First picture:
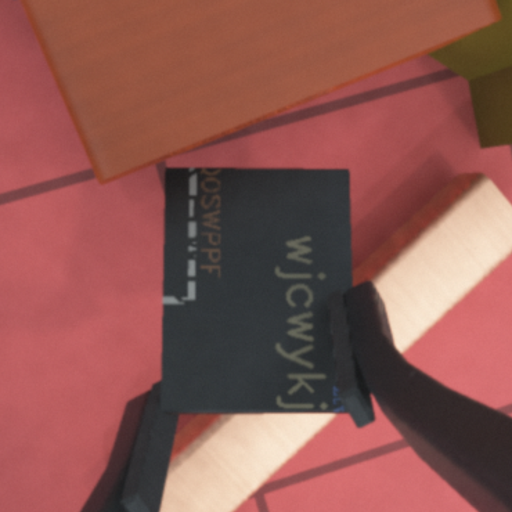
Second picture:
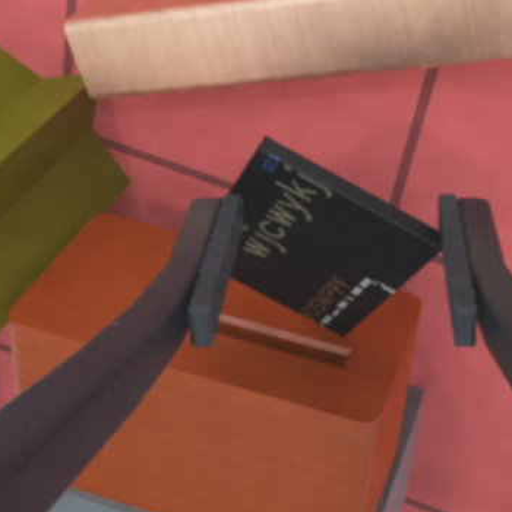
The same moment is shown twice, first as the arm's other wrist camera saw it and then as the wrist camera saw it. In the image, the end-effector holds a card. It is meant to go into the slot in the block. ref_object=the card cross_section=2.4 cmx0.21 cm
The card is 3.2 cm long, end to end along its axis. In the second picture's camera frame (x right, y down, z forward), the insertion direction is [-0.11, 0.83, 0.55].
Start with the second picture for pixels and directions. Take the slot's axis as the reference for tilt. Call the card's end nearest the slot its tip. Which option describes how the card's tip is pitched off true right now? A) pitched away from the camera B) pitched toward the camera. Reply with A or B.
A

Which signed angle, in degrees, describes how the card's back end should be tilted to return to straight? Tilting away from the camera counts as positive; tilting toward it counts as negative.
+28°

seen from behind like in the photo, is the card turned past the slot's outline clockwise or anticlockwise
anticlockwise

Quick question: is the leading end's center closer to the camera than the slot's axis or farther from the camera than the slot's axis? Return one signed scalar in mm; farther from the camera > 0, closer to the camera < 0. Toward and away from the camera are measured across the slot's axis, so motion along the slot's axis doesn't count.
2.2

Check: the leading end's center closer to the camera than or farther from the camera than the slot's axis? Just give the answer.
farther

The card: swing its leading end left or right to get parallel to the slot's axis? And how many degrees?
right, 16 degrees

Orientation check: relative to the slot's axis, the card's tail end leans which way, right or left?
right

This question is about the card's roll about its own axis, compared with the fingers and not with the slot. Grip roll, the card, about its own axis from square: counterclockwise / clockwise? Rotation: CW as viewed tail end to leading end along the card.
clockwise

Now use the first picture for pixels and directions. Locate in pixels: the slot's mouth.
[244, 125]

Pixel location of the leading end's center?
[257, 170]

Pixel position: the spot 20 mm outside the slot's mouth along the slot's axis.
[301, 269]

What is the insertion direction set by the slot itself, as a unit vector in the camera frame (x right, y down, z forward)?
[-0.37, -0.91, -0.17]

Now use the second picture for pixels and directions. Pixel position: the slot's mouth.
[259, 334]

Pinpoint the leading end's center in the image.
[269, 291]

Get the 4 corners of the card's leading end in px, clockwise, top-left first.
[195, 244], [348, 325], [343, 337], [188, 256]

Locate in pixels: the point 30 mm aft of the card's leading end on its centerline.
[349, 199]

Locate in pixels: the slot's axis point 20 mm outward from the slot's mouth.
[267, 218]

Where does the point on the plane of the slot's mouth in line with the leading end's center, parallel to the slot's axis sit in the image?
[267, 324]

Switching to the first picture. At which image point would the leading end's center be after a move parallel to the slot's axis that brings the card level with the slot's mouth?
[240, 127]

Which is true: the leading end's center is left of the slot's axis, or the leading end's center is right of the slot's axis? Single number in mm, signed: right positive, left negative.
-0.6
